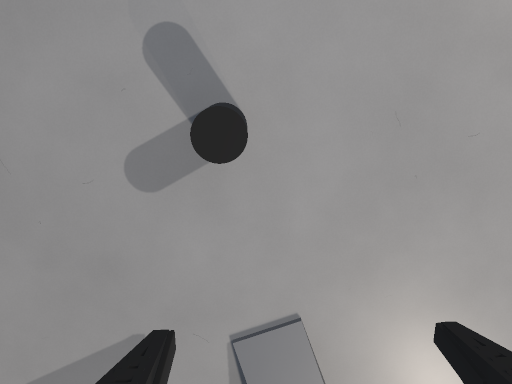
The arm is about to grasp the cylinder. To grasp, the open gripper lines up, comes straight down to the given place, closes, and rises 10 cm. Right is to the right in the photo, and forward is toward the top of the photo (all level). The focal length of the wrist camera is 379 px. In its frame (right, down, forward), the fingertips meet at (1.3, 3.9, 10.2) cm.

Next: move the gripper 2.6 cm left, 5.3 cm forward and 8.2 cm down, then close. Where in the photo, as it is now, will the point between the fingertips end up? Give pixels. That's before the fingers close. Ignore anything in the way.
(221, 114)

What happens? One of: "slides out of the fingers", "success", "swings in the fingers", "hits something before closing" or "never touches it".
success
